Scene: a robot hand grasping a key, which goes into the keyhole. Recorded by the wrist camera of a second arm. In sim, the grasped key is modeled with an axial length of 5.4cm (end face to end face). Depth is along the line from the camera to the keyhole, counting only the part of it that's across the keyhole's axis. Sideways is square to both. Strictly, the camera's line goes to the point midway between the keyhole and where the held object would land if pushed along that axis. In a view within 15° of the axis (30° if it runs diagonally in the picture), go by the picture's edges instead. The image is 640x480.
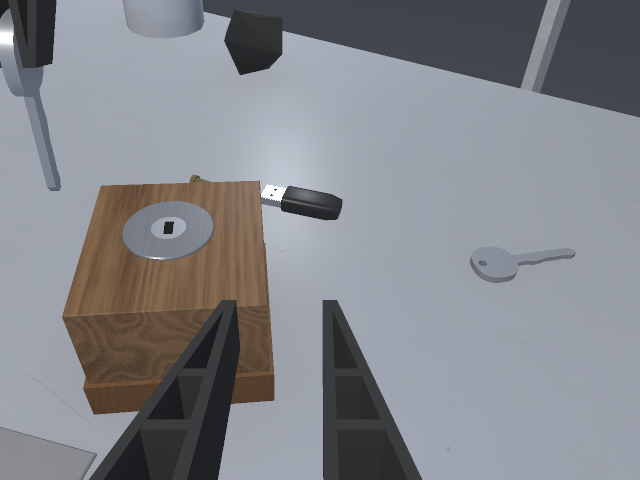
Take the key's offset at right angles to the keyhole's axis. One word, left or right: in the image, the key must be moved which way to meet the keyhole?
right

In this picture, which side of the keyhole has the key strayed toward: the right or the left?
It has strayed toward the left.

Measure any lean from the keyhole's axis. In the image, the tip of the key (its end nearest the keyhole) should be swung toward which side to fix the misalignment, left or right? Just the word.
right

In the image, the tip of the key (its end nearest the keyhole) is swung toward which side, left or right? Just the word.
left

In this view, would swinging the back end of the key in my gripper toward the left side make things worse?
No
